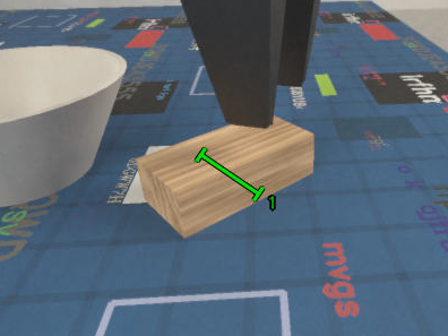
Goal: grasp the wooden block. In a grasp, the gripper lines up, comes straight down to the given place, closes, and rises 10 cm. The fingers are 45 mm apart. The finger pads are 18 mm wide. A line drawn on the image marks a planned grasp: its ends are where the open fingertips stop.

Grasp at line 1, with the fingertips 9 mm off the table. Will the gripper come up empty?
No
